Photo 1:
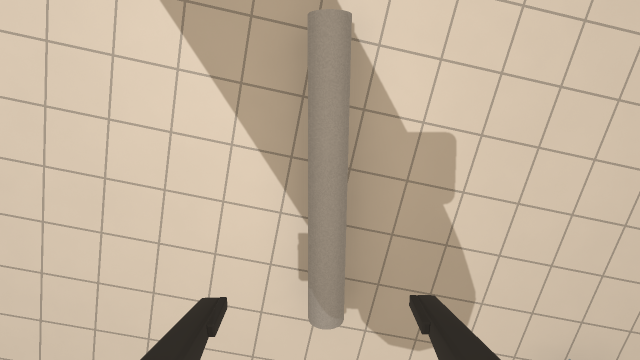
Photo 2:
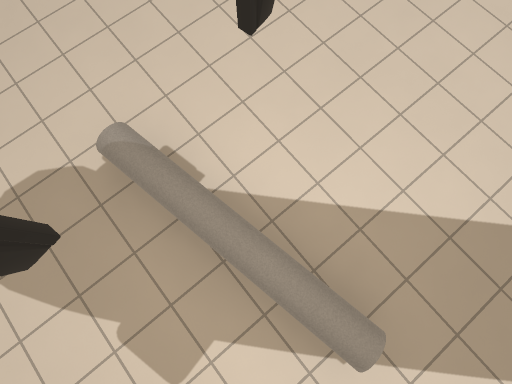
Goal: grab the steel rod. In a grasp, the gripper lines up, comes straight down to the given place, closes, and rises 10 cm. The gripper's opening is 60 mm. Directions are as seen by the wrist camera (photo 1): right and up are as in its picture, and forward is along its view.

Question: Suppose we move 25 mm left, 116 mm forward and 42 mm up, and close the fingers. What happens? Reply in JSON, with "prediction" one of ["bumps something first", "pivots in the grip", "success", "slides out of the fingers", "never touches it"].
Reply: {"prediction": "bumps something first"}

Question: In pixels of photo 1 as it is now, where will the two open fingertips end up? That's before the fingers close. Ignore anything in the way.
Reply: (237, 176) and (326, 176)
